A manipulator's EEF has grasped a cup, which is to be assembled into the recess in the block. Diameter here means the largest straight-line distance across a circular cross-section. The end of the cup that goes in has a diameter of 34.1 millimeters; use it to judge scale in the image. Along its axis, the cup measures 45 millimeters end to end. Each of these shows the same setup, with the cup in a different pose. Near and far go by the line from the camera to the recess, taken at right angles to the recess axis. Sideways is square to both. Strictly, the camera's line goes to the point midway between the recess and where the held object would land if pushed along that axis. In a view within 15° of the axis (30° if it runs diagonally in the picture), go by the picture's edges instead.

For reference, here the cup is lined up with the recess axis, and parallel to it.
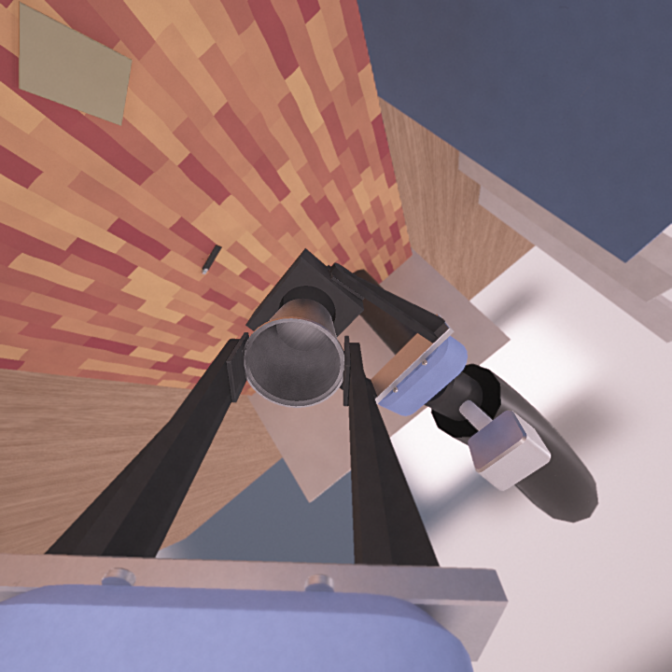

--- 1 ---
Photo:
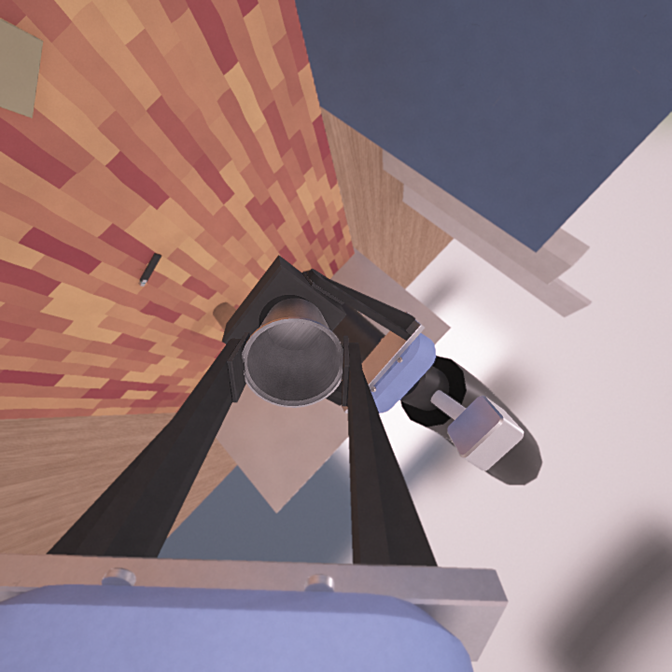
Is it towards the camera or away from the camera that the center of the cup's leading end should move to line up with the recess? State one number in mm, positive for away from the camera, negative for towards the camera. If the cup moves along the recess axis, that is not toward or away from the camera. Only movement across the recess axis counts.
2.3
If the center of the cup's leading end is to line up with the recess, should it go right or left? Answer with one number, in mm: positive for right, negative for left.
-3.2
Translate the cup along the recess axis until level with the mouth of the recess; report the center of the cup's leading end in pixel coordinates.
(293,318)

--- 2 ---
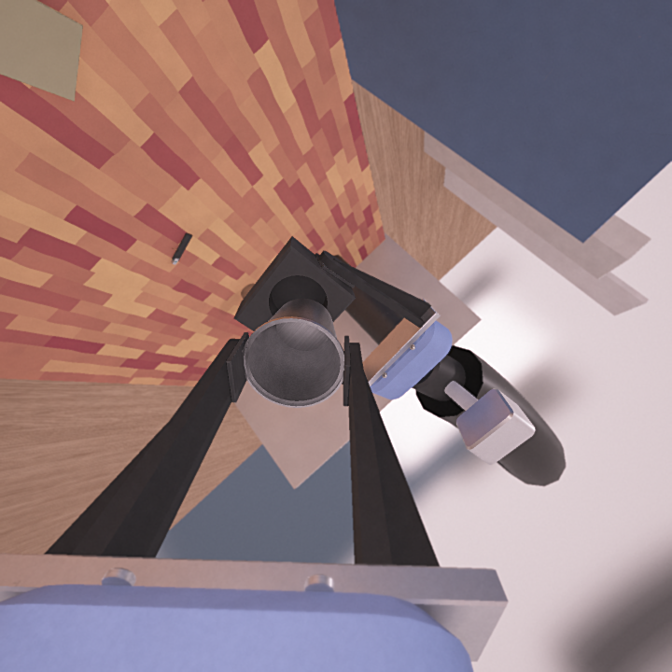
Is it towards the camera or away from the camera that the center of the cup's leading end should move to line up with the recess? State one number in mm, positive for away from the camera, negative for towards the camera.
-6.0
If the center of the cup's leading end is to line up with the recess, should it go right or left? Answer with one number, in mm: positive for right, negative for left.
-3.6
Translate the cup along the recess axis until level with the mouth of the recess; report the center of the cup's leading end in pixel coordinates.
(304,312)

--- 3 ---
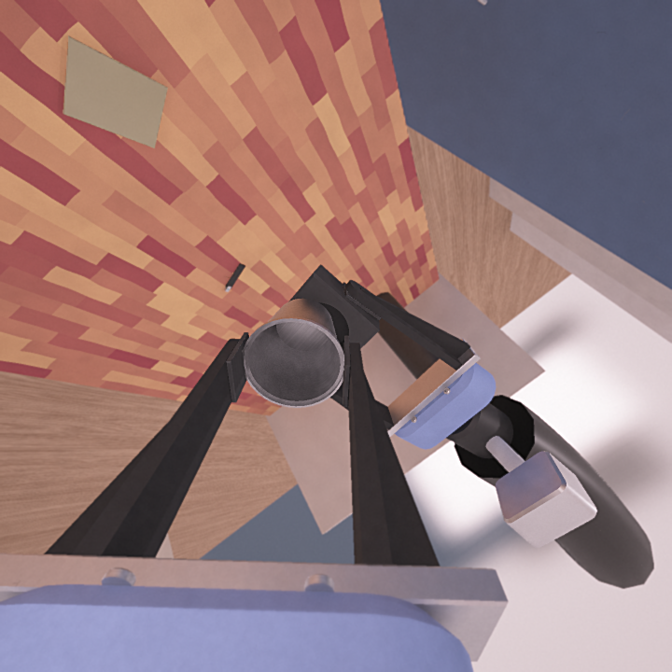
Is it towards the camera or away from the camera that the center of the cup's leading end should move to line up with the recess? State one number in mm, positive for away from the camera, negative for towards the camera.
1.4
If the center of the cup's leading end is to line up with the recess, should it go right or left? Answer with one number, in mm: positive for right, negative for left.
9.4
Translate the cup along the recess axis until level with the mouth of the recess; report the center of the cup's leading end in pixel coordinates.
(305,323)

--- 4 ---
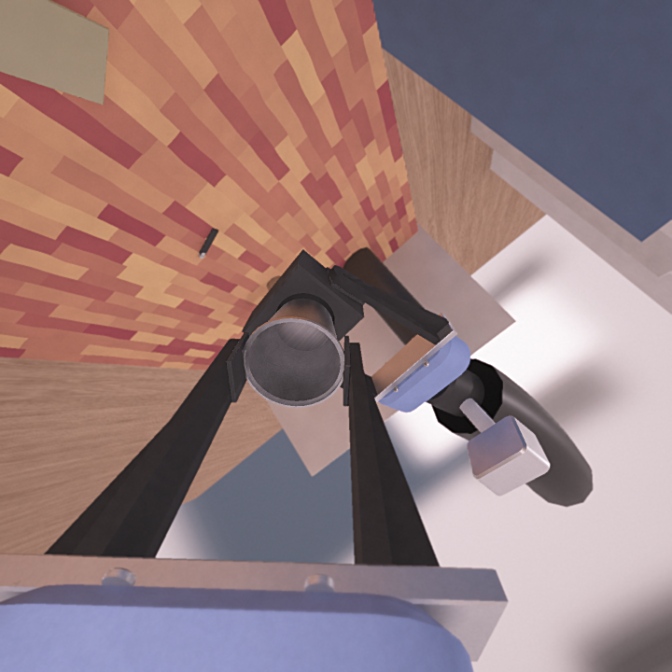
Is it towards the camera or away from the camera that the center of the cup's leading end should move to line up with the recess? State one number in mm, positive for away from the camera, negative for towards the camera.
2.3
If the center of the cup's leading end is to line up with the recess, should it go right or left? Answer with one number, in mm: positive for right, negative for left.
-0.1
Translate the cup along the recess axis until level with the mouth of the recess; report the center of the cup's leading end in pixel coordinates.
(305,317)

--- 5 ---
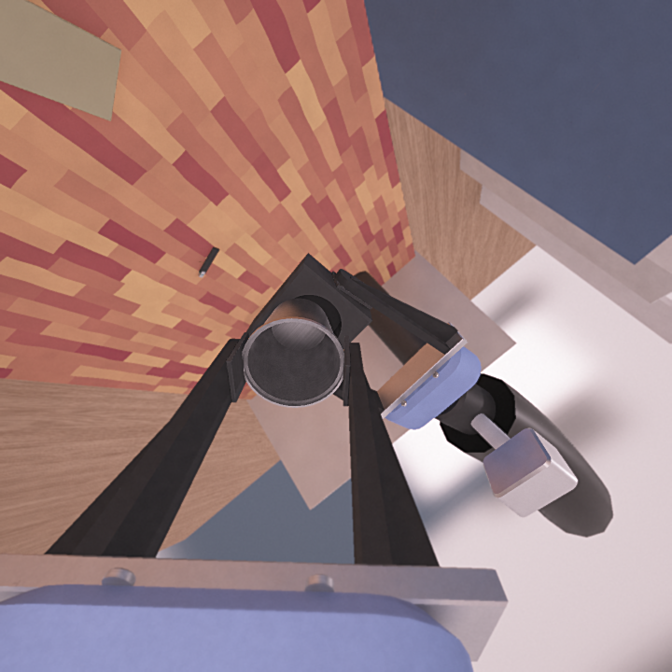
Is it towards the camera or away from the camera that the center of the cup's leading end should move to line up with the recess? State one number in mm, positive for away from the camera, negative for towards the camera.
-2.0
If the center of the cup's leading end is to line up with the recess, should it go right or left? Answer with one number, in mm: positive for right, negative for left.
6.0
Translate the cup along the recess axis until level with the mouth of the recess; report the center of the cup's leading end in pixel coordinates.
(299,325)

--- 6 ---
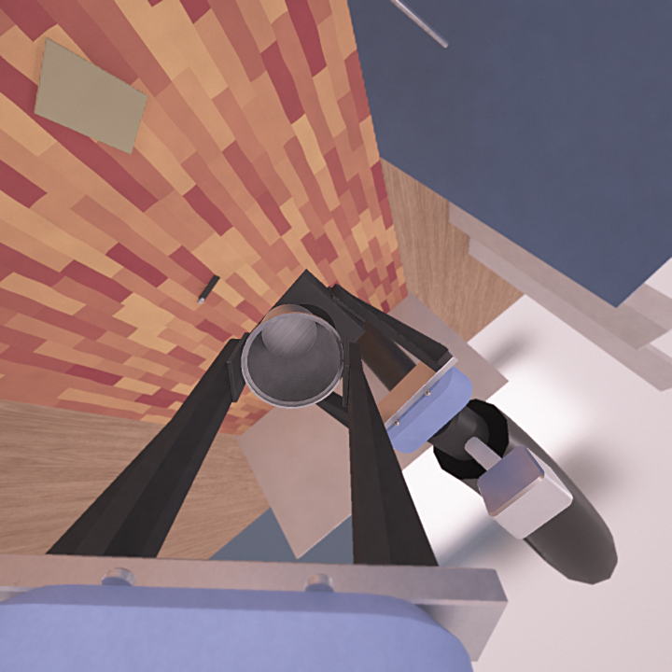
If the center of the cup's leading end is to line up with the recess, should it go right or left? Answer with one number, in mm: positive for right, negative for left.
9.2
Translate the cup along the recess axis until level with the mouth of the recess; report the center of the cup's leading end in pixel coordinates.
(291,329)

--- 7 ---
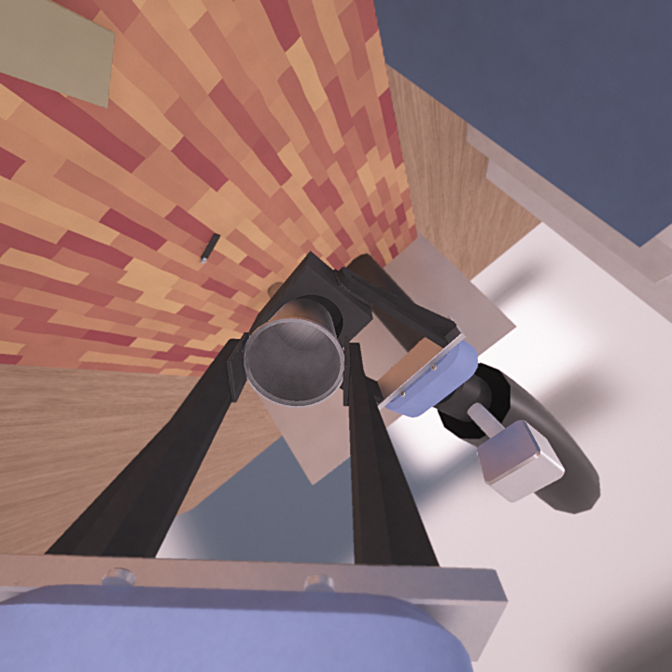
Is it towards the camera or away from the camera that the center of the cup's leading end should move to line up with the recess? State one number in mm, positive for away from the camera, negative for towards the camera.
0.4
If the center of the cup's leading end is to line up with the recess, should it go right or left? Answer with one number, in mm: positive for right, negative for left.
4.8
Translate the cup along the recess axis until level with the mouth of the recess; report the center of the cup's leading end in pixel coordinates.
(305,320)
